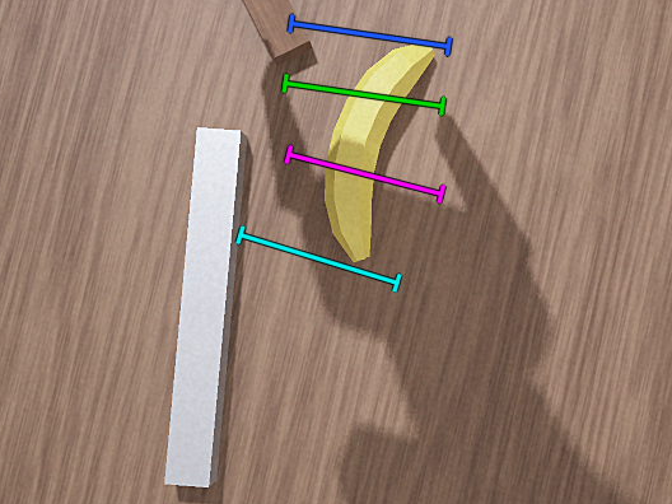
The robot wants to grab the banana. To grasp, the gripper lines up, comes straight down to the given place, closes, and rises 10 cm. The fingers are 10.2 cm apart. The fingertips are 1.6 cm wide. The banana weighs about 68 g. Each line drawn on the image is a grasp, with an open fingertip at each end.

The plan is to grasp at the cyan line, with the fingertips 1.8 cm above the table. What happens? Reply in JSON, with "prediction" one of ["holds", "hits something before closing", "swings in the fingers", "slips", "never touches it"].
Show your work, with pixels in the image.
Open fingertips: [240, 235] and [397, 282]
Way in: clear.
Between the pads: nothing. They close 0.8 cm short of it.
Answer: {"prediction": "never touches it"}
